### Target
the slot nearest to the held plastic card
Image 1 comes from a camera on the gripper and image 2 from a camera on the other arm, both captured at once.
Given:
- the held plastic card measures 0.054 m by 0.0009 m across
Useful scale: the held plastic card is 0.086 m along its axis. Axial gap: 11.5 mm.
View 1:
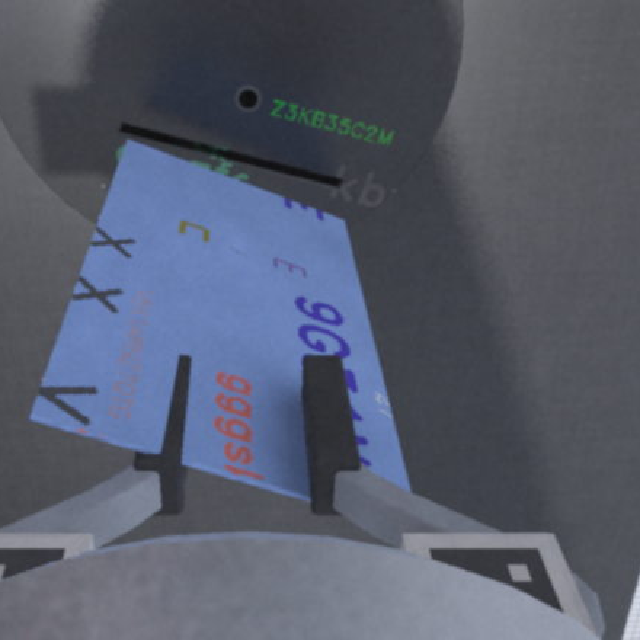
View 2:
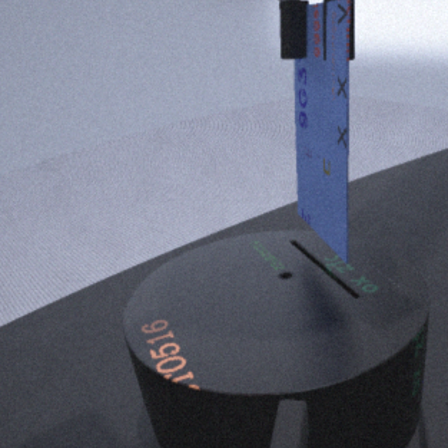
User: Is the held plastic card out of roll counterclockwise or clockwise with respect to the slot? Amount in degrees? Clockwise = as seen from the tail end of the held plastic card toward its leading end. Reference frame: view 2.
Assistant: Clockwise, 7 degrees

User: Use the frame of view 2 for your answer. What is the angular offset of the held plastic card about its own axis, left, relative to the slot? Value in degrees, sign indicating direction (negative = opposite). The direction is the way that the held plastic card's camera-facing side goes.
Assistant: +7

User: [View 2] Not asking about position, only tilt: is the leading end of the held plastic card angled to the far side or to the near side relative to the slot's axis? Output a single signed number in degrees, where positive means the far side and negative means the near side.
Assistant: -2

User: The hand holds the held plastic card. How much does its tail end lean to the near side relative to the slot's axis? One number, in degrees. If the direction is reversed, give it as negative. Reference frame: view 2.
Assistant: -2

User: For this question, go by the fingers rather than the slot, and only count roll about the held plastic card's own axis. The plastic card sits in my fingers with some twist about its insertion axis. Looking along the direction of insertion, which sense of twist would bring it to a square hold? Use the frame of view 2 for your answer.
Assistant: Counterclockwise

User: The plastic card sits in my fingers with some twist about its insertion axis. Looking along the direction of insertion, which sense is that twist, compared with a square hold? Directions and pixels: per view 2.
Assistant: Clockwise

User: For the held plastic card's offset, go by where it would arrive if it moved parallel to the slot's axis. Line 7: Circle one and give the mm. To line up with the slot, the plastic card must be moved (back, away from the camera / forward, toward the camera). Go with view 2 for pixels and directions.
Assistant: Forward, toward the camera, 2.3 mm

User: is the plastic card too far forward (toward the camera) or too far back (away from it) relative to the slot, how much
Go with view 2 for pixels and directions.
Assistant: too far back, 2.3 mm
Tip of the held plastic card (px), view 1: [238, 181]
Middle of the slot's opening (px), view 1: [231, 156]
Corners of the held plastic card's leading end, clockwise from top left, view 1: [133, 140], [338, 217], [337, 220], [132, 144]
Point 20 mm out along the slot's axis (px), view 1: [229, 191]
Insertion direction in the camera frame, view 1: [0.01, -0.44, 0.90]
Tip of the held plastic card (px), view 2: [320, 236]
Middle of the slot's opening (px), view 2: [322, 265]
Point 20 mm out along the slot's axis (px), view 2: [320, 217]
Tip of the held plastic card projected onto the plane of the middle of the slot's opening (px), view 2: [321, 263]
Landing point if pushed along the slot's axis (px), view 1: [239, 162]

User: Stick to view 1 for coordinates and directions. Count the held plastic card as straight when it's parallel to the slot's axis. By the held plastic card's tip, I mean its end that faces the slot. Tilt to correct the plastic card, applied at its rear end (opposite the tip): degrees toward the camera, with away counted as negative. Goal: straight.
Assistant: 2°

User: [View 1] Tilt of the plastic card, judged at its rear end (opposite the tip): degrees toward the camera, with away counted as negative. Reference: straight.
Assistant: -2°
